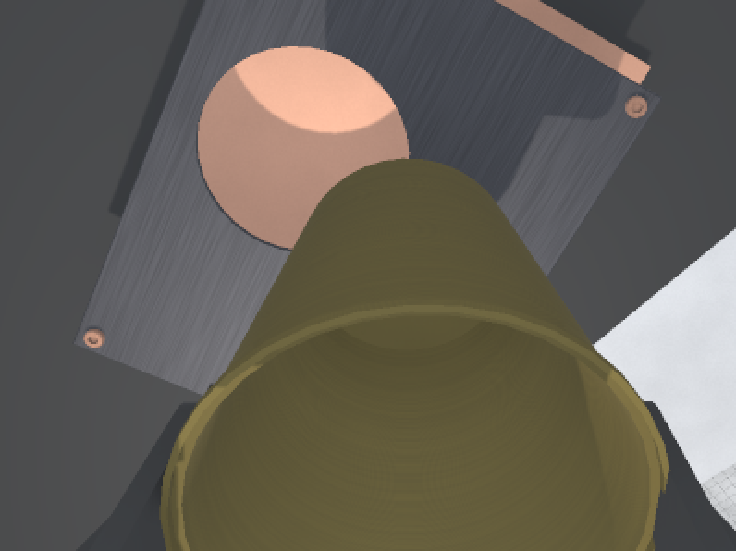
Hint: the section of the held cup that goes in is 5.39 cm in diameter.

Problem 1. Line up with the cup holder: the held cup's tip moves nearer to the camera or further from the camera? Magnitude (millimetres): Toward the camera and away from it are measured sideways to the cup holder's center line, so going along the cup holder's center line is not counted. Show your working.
Leading end at (408, 260), cup holder at (303, 155)
Gap along the axis ≈ 32.0 mm
Pushed straight in, it lands at (409, 217)
Its miss has a component of 34.9 px further from the camera
Scale that way ≈ 3.33 px/mm
Offset = 34.9 / 3.33 = 10.5 mm
So: 10.5 mm nearer
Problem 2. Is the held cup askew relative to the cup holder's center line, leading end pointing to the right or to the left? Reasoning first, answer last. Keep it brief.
Leading end at (408, 260)
50 mm back along its center line: (413, 364)
If it were straight, that would be at (405, 360)
The difference has a component of 8.8 px to the right
At about 5.03 px/mm, that's 8.8 / 5.03 = 1.7 mm
Its rear end leans asin(1.7 / 50) = 2° that way, so its leading end points to the left
So: left
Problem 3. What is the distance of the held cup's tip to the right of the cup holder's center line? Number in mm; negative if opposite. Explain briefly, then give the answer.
Leading end at (408, 260), cup holder at (303, 155)
Gap along the axis ≈ 32.0 mm
Pushed straight in, it lands at (409, 217)
Its miss has a component of 117.0 px to the right
Scale that way ≈ 3.53 px/mm
Offset = 117.0 / 3.53 = 33.1 mm
So: 33.1
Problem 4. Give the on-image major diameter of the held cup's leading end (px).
211
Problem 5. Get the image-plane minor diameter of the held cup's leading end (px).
191
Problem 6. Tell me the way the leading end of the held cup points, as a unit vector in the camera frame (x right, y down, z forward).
[-0.07, -0.45, 0.89]
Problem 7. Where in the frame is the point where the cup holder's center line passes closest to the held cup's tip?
(286, 192)
